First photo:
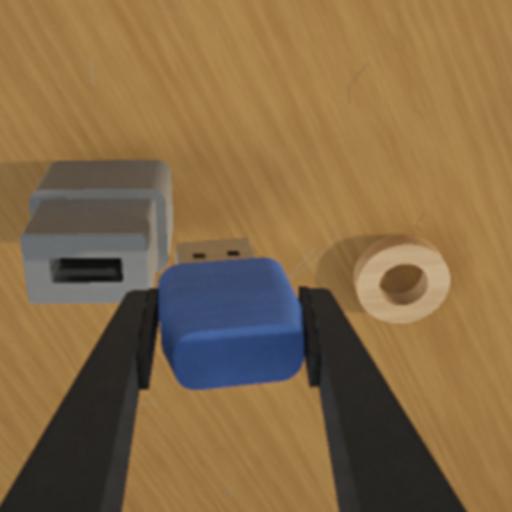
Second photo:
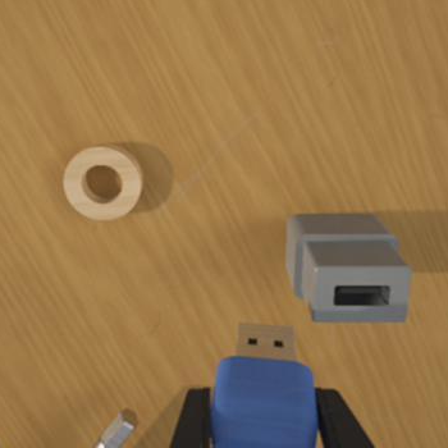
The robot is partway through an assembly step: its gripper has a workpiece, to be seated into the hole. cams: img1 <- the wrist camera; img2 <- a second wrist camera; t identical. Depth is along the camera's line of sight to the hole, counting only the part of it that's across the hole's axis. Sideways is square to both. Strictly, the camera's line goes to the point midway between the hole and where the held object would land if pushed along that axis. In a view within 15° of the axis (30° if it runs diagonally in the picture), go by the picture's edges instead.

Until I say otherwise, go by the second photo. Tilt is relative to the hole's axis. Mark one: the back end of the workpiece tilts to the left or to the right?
left
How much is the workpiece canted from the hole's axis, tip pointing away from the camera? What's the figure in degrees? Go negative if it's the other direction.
-3.5
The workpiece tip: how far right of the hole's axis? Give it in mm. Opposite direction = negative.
-22.7
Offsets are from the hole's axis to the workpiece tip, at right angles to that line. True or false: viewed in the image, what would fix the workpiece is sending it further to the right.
True
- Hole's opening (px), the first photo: (86,270)
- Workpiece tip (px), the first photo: (212,252)
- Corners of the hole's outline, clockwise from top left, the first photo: (48,258), (121,257), (123,282), (51,283)
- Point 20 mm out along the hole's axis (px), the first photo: (58,349)
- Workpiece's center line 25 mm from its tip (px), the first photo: (234,337)
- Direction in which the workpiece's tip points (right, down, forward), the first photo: [-0.15, -0.24, 0.96]
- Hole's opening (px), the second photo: (361,295)
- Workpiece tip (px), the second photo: (265,331)
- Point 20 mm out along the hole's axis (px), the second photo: (395,355)
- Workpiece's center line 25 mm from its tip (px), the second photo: (262,437)
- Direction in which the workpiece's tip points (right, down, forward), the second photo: [0.13, -0.34, 0.93]
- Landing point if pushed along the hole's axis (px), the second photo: (263,320)
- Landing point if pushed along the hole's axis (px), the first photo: (212,238)
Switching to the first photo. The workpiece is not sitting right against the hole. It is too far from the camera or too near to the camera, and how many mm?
Too near to the camera, by 10.8 mm.
